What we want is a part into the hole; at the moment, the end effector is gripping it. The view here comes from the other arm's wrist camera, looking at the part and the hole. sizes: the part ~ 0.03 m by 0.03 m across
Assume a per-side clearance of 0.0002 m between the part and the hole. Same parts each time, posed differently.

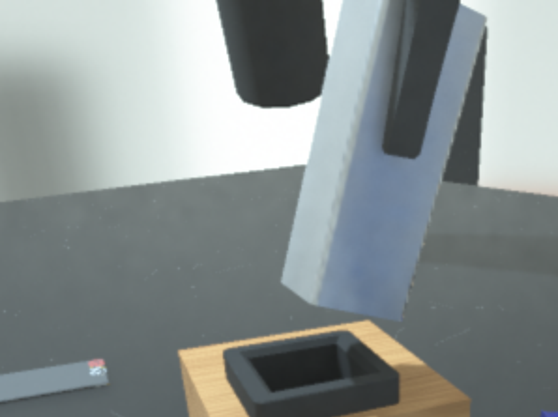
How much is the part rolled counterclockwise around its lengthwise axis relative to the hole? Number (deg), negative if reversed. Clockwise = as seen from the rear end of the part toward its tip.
0.0
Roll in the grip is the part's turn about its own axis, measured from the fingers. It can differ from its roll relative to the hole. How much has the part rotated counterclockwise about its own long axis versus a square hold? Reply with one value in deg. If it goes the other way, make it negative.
-0.4
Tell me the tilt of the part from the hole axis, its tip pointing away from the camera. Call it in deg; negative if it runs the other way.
-8.3

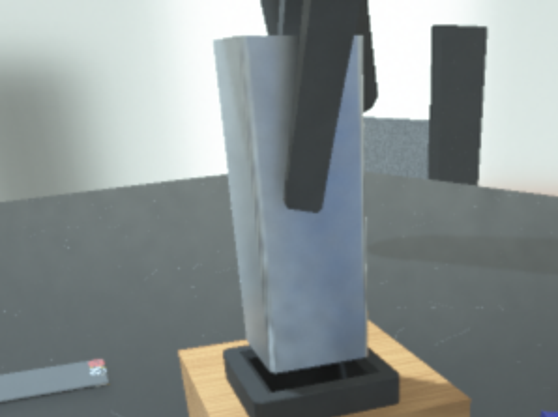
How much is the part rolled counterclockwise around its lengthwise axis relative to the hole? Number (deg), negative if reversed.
0.0
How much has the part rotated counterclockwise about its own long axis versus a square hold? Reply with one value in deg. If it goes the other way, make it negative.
9.3
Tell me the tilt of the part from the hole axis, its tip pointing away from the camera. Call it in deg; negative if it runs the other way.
0.0

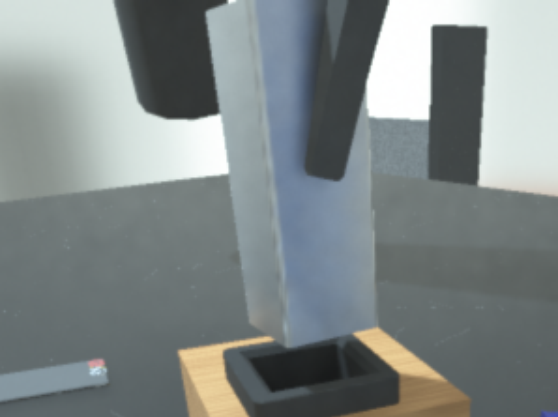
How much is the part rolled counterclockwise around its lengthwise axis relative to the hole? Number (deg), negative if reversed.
7.3
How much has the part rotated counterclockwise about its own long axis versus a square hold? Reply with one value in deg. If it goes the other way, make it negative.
0.0
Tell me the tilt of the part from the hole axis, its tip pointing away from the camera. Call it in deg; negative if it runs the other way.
-1.7

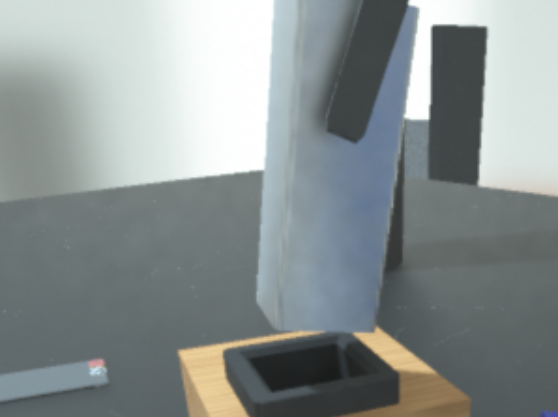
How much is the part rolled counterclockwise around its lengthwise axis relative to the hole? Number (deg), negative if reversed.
-4.1
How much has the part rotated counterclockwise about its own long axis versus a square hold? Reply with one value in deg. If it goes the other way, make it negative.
8.3
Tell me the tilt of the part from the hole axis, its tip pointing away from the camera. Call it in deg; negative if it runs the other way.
-1.8

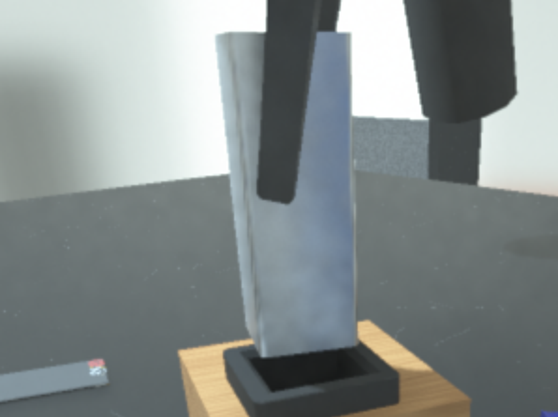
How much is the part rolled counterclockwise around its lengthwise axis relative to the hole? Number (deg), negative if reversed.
-5.4
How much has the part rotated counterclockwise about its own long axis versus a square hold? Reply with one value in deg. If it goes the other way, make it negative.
20.5
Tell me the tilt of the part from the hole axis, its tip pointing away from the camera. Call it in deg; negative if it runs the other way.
0.6
